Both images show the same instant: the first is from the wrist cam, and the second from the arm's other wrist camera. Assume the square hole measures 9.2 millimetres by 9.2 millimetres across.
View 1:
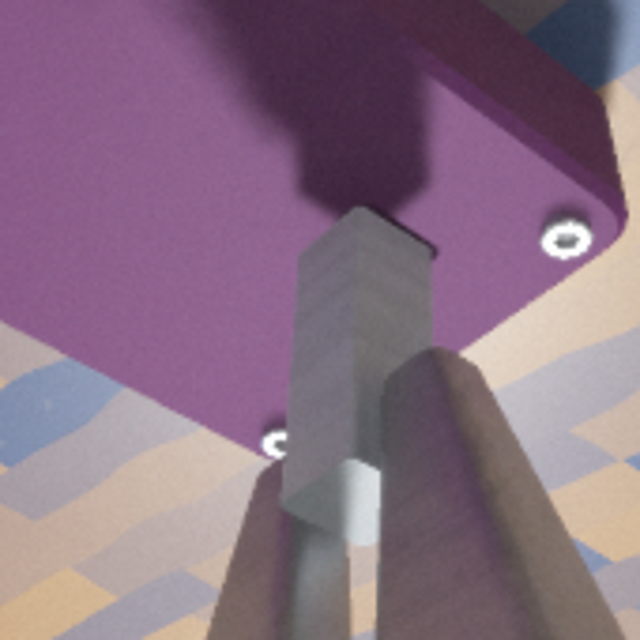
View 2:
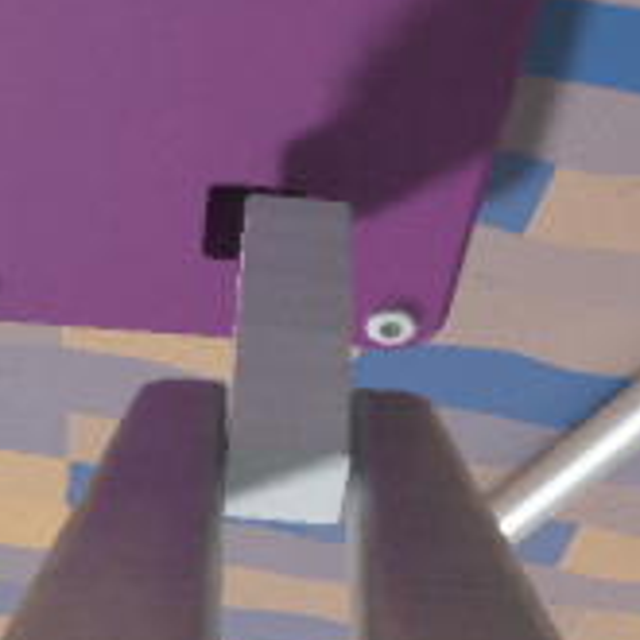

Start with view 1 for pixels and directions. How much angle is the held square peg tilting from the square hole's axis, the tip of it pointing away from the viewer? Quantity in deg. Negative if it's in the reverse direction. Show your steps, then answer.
If it were straight, the held square peg would be seen about 45° from end-on
It's seen about 47° from end-on
Its back end leans 47 - 45 = 2° away from the viewer, so its tip points toward the viewer
=> -2
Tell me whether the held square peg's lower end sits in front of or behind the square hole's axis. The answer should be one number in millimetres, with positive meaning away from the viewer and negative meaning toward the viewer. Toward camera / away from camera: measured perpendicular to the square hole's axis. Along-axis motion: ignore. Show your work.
View 1: tip at [364, 254], square hole at [371, 254]
View 2: tip at [294, 235], square hole at [257, 225]
Let g be the gap along the axis, d the offset away from view 1's camera, and s the offset to the right in view 1
s ≈ -0.6 mm
In view 1 it looks 0.0 mm out along the axis: 0.71 g + 0.71 d = 0.0
In view 2 it looks 3.1 mm across the axis (right is positive): -0.8 d + 0.6 s = 3.1
Solving: g = 4.3 mm, d = -4.3 mm
=> -4.3
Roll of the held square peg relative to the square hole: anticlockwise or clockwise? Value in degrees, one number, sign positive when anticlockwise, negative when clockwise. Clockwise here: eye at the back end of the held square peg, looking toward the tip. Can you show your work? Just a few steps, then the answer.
Across its tip, its midline runs from [326, 231] to [401, 276]
Matched to the square hole, that would run from [327, 230] to [401, 277]
So it's rolled about 1° anticlockwise
=> 1
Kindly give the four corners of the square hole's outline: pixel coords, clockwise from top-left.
[299, 257], [368, 201], [444, 251], [375, 304]
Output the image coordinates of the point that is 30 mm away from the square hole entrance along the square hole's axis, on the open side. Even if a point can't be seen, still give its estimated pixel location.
[375, 542]
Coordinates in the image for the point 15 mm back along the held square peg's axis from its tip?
[360, 395]
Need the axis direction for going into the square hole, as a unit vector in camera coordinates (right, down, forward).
[0.00, -0.69, 0.72]
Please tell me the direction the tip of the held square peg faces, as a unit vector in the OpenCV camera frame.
[0.02, -0.71, 0.70]
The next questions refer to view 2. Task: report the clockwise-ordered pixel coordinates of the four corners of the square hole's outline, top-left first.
[208, 182], [317, 191], [303, 266], [200, 257]
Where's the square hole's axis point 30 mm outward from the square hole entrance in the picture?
[253, 522]
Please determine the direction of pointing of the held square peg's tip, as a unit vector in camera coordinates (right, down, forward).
[0.04, -0.69, 0.72]
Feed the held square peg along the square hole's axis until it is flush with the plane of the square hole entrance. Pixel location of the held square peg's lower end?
[294, 199]
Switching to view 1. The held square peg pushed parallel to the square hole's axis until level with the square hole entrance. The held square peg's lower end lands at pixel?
[364, 219]
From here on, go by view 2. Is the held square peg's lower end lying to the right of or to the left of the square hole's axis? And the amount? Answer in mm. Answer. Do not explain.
3.1 mm right
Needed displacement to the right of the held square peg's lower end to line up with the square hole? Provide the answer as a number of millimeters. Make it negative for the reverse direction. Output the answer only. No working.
-3.1
